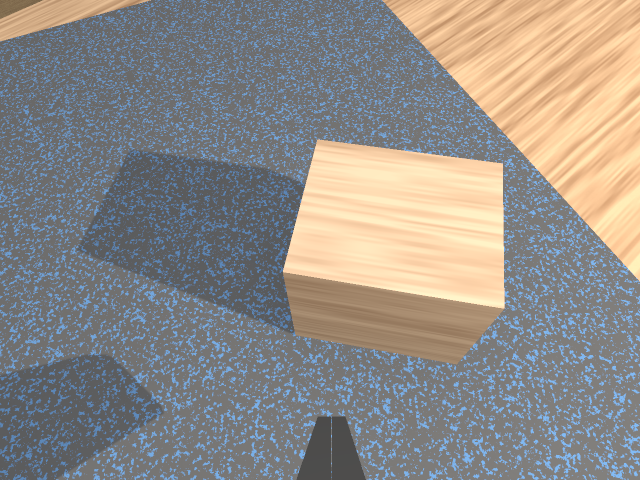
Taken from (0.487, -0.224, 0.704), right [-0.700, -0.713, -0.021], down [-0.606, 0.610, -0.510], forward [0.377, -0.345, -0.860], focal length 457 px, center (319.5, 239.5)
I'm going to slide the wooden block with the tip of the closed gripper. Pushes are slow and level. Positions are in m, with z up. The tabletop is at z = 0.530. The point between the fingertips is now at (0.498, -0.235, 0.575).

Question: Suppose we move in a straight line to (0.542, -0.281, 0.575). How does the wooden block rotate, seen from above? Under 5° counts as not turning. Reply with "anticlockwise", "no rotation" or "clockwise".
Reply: clockwise

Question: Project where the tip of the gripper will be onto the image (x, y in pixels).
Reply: (335, 231)

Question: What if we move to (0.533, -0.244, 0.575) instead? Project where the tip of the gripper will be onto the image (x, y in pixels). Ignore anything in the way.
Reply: (267, 324)

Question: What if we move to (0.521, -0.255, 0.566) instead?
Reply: (322, 337)

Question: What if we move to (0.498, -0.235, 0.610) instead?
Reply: (331, 415)
